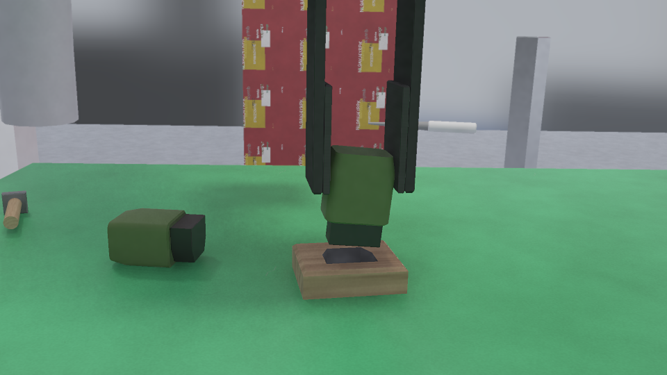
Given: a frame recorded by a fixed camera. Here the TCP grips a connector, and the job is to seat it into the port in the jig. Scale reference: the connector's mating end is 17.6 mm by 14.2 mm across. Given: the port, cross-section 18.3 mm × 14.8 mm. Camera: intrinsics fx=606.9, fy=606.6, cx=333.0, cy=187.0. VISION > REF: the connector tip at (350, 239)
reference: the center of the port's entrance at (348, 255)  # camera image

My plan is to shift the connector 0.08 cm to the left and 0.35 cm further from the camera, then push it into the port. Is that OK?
No. Tilt the connector's back end 4.9° to the left, pivoting on its lower end. Turn it 2.3° anticlockwise, as seen from its back end. Then make that move, and push it straight in.
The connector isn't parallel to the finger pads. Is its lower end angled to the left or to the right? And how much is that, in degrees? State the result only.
Left, 5.0°
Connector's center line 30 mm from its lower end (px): (361, 155)
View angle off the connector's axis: 71.9°
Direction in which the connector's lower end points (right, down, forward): [-0.11, 0.97, 0.23]
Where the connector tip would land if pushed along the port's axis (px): (350, 258)
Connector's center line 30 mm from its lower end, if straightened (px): (353, 155)
